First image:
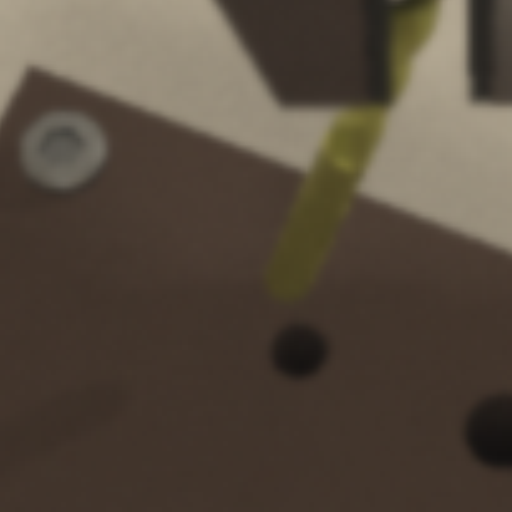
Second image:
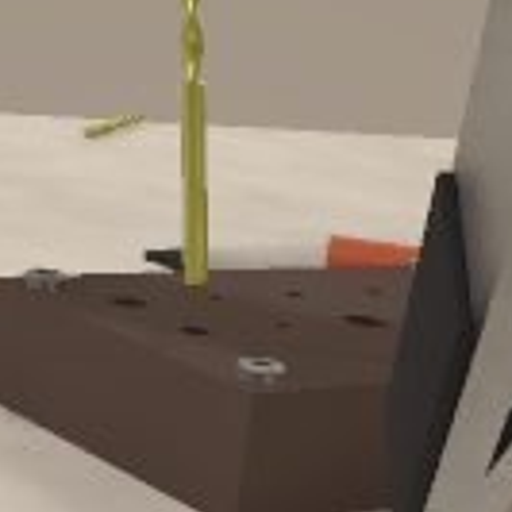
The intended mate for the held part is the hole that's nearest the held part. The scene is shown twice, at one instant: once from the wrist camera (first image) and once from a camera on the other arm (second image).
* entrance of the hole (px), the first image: [297, 348]
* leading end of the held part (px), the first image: [287, 280]
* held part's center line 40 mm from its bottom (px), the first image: [397, 38]
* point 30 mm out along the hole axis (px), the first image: [272, 165]
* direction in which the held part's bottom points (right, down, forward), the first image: [-0.20, 0.40, 0.90]
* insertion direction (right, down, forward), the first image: [0.00, 0.45, 0.89]
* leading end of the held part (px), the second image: [196, 285]
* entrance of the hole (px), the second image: [196, 330]
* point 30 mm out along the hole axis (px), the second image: [227, 93]
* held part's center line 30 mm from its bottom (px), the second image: [191, 40]
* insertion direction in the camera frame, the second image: [-0.12, 0.94, 0.32]
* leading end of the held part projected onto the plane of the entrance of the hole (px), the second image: [190, 334]
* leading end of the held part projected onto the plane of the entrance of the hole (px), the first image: [291, 315]

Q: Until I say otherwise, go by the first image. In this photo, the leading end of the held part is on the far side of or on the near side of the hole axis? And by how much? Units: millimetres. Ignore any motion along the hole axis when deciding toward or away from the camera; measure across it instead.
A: far side, 2 mm

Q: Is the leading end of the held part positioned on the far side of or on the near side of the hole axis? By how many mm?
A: far side, 2 mm

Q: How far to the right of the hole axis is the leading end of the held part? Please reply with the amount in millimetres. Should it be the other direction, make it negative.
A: 0

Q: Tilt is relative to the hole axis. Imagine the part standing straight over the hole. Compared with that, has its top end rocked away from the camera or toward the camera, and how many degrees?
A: Toward the camera, 5 degrees.

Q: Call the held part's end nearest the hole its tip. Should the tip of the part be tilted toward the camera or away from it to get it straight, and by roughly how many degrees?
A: Toward the camera, 5°
